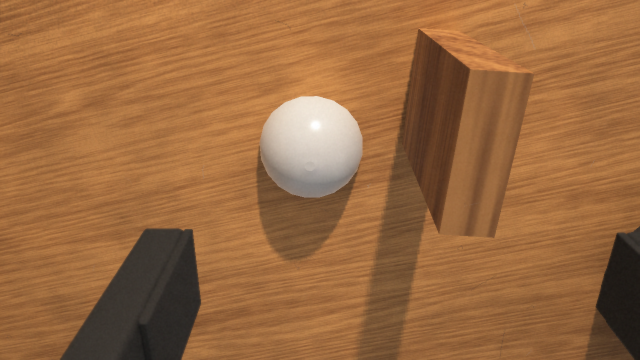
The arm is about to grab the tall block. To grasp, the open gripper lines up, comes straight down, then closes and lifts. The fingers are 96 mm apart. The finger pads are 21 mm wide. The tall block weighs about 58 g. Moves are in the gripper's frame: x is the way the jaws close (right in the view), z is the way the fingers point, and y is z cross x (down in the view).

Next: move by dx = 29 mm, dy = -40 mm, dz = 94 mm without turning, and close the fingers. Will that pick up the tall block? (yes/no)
yes
